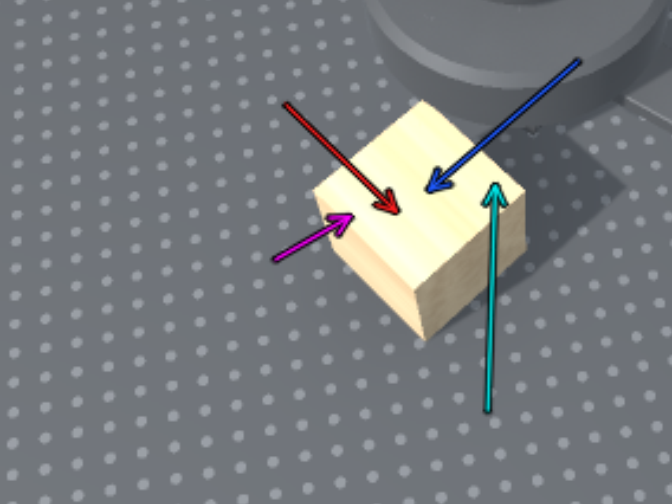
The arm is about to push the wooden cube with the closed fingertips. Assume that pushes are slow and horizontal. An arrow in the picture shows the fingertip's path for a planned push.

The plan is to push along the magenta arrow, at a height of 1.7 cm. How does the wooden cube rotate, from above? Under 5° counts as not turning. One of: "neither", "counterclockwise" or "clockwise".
clockwise
